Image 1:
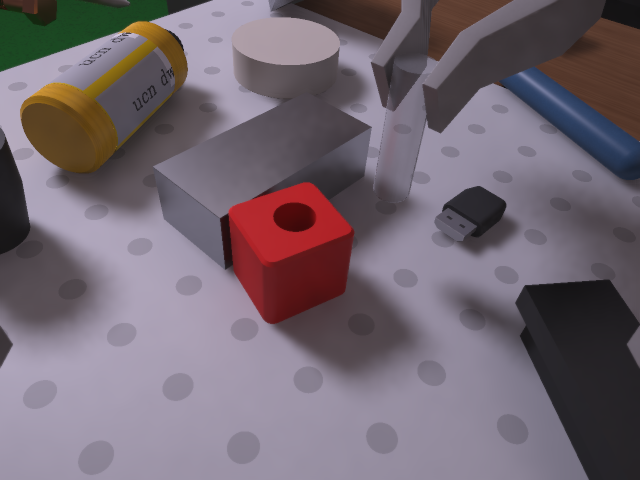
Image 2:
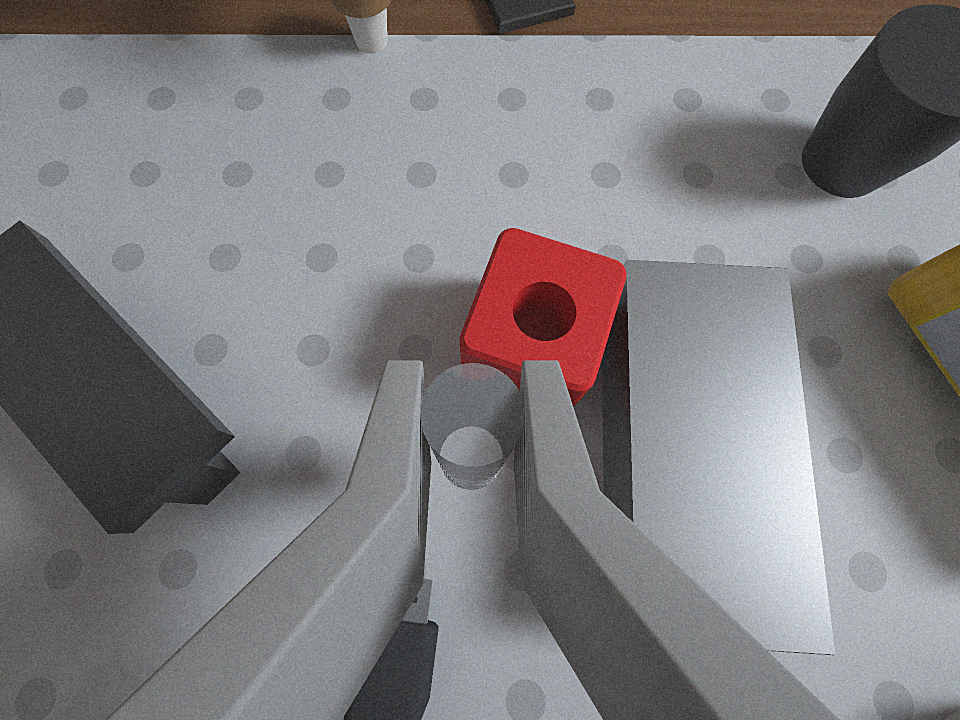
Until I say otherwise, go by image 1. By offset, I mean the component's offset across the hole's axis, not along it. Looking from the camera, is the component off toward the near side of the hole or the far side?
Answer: Far side
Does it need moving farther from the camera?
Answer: No.
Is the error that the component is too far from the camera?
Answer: Yes
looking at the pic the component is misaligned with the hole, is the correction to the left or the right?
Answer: to the left
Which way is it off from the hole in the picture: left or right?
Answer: Right
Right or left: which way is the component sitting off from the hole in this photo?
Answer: right
